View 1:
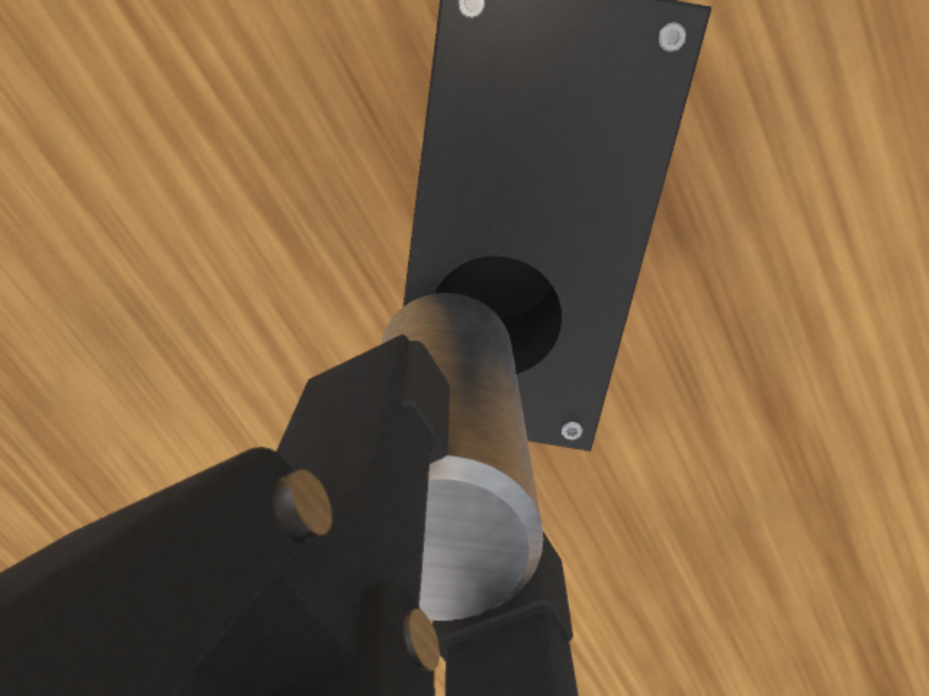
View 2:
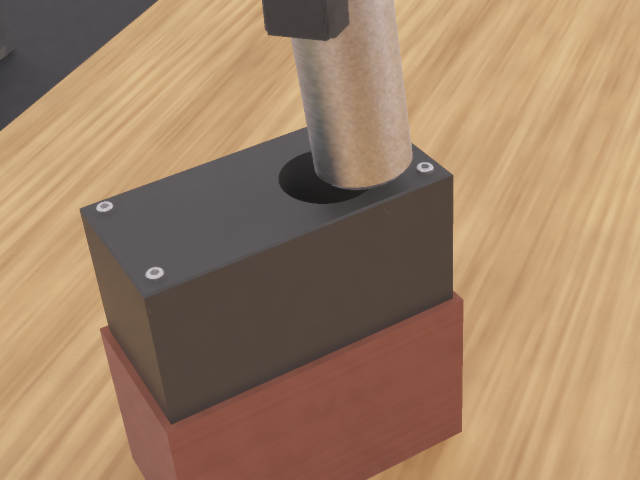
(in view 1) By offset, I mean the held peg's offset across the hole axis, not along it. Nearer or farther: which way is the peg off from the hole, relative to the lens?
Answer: Farther
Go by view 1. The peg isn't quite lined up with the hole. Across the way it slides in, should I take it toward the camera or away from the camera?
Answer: toward
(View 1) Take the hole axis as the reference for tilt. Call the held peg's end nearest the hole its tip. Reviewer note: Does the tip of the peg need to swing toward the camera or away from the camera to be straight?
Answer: The tip needs to swing 3° toward the camera.
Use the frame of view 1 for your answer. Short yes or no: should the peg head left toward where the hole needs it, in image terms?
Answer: No
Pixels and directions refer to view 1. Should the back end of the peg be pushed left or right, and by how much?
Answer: Left, 4°
